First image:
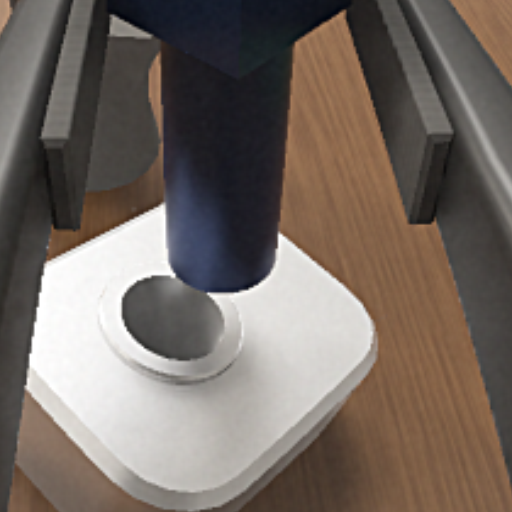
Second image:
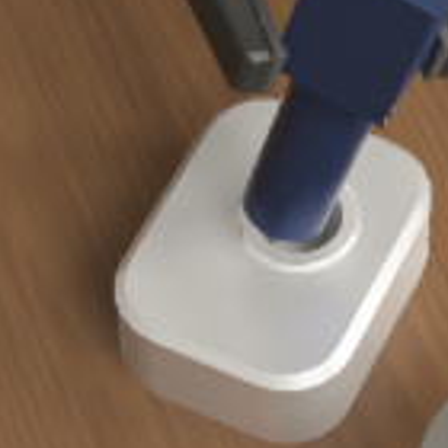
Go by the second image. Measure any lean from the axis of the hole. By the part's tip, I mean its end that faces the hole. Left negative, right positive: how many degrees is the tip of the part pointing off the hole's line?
-16°

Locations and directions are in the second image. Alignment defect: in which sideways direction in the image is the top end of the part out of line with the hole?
Right

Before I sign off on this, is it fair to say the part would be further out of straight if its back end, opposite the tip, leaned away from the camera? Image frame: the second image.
Yes

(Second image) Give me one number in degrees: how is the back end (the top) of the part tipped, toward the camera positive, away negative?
-5°

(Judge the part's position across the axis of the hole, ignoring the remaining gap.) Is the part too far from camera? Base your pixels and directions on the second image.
No

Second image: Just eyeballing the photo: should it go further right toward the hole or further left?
It should go further right.

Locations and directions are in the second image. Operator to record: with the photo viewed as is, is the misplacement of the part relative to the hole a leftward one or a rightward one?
Leftward

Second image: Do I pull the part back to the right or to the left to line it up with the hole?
right
